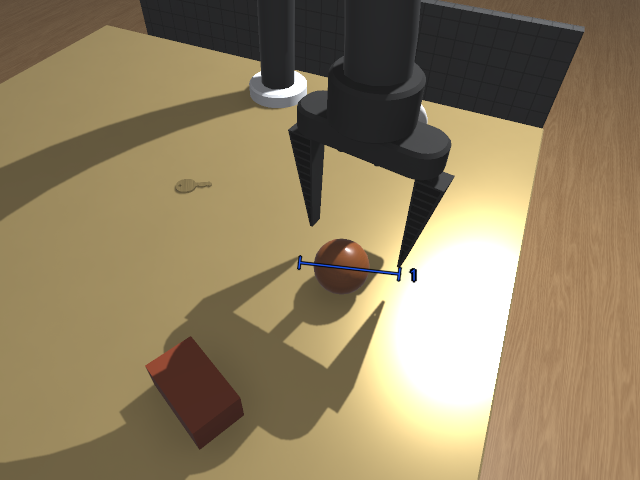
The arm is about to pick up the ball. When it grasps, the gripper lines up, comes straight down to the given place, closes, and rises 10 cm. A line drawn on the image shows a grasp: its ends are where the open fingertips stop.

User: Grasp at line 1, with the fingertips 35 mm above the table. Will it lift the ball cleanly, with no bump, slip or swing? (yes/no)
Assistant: yes
